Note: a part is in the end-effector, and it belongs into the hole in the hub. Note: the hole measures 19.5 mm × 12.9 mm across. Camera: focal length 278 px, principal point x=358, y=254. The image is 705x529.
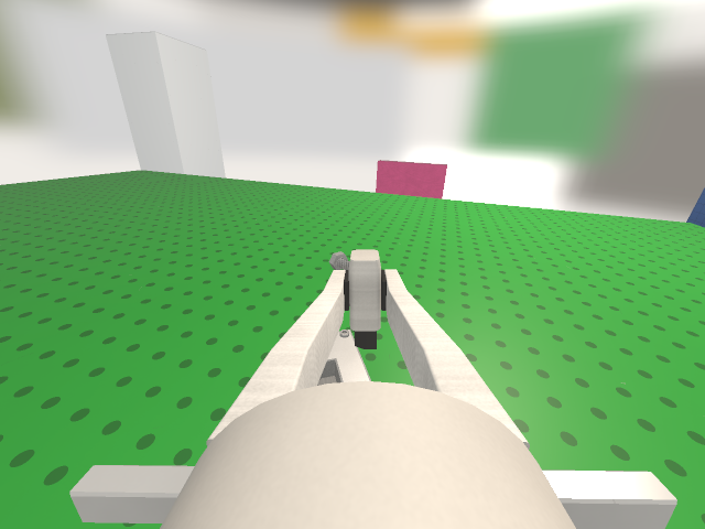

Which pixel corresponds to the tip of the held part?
x=365, y=339
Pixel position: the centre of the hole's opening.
x=326, y=375
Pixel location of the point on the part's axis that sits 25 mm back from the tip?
x=365, y=302
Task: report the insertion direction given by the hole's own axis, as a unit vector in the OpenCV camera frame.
[-0.04, 0.92, 0.40]
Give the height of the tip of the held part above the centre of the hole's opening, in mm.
7.7
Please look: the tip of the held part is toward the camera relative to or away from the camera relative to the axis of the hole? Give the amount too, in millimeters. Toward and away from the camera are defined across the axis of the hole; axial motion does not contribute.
20.0 mm away
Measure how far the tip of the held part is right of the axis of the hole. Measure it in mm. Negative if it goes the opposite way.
+21.4
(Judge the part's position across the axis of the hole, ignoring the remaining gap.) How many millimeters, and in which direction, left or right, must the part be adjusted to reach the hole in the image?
21.4 mm, left
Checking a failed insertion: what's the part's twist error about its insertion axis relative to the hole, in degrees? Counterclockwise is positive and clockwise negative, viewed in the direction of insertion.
-18°
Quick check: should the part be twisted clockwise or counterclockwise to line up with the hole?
counterclockwise
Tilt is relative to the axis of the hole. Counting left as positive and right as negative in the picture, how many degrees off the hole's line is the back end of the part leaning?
3°
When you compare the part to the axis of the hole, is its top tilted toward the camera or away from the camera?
Away
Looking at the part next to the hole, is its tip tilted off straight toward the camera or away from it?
Its tip is tilted off toward the camera.
